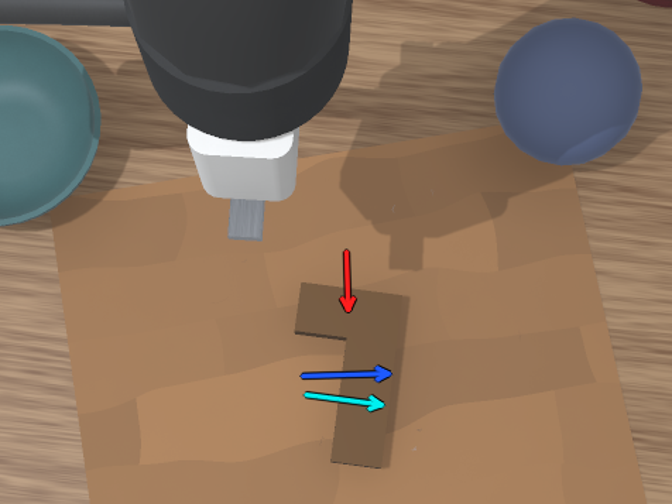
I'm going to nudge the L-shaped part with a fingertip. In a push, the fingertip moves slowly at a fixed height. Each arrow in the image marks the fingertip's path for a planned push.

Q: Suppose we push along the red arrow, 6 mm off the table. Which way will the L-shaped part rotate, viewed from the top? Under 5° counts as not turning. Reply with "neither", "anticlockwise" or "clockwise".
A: neither
